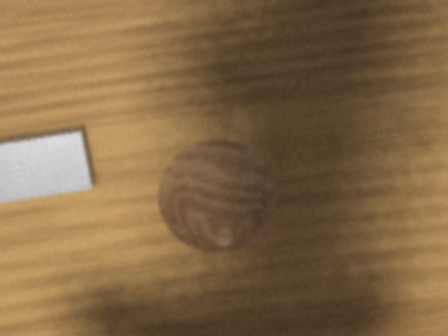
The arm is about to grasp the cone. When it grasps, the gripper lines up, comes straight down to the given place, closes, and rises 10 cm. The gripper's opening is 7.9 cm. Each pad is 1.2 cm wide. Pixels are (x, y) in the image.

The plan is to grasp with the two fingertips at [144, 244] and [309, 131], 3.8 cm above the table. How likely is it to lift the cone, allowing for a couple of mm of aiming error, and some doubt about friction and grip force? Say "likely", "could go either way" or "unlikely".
unlikely
